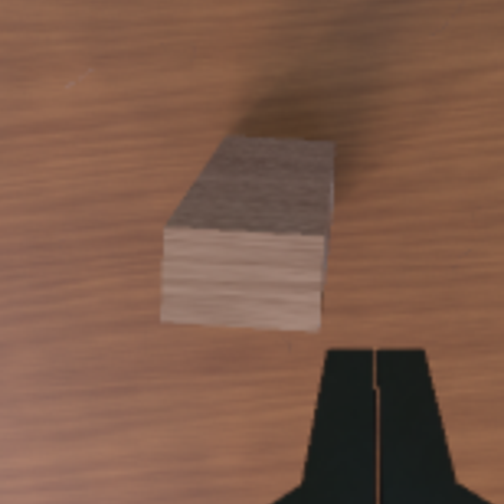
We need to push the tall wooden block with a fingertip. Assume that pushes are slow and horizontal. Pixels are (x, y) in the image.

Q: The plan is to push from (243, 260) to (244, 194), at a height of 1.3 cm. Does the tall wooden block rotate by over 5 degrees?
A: Yes.
